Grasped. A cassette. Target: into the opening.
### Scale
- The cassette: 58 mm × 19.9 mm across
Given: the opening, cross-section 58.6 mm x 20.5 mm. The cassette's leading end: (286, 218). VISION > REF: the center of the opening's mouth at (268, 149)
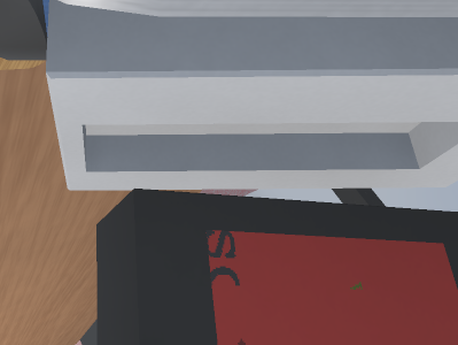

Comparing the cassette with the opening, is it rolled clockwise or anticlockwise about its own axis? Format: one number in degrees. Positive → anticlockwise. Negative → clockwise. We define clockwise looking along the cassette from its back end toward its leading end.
-15
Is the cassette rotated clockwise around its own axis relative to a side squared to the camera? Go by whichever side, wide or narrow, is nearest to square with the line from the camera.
Yes
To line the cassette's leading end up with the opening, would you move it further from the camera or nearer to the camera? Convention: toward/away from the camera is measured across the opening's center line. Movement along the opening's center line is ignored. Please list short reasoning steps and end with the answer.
Leading end at (286, 218), opening at (268, 149)
Gap along the axis ≈ 9.4 mm
Pushed straight in, it lands at (276, 162)
Its miss has a component of 14.1 px further from the camera
Scale that way ≈ 2.05 px/mm
Offset = 14.1 / 2.05 = 6.9 mm
Answer: Nearer
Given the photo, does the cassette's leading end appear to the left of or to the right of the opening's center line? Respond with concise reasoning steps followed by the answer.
Leading end at (286, 218), opening at (268, 149)
Gap along the axis ≈ 9.4 mm
Pushed straight in, it lands at (276, 162)
Its miss has a component of 6.3 px to the right
Scale that way ≈ 6.34 px/mm
Offset = 6.3 / 6.34 = 1.0 mm
Answer: Right
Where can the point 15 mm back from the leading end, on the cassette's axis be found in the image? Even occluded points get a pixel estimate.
(304, 321)
